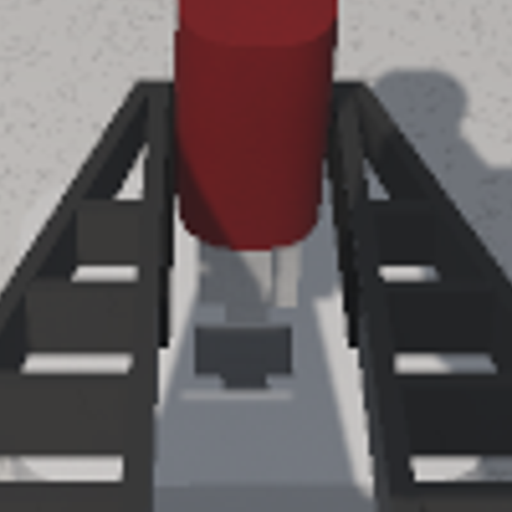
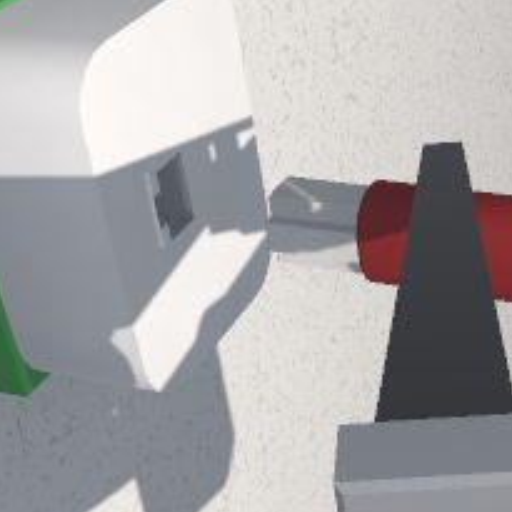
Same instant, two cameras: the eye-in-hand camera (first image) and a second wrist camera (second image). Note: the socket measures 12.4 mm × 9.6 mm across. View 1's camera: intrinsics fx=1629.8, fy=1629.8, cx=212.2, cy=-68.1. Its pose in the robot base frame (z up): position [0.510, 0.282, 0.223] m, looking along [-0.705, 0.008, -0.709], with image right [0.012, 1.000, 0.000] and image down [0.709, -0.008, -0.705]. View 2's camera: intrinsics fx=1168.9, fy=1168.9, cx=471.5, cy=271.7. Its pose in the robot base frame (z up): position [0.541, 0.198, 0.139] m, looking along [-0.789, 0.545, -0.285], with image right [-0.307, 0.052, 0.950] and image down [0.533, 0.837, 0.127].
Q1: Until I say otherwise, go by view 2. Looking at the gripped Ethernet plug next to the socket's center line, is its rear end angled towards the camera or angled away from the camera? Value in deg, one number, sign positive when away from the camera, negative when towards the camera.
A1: 1
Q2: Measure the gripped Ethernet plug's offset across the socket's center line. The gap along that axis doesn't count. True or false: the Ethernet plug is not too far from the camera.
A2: True
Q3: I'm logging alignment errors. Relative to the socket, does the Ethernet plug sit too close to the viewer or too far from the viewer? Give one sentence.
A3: It sits too close to the viewer.
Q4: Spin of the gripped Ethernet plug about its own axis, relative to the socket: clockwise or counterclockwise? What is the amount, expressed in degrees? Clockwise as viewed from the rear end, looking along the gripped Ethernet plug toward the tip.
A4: clockwise, 1°
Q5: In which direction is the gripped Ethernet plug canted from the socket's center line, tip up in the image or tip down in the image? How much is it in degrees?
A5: 0°
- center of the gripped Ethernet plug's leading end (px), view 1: (245, 282)
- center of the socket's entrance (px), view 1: (243, 350)
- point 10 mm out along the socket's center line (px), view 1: (244, 308)
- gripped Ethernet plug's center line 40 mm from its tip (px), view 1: (255, 60)
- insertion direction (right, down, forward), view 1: [0.00, 0.70, 0.71]
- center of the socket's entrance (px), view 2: (175, 196)
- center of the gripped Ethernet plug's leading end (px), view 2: (281, 218)
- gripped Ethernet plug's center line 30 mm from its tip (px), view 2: (466, 243)
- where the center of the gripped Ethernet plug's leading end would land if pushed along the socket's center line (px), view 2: (166, 204)
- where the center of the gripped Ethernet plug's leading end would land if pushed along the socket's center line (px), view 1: (243, 371)
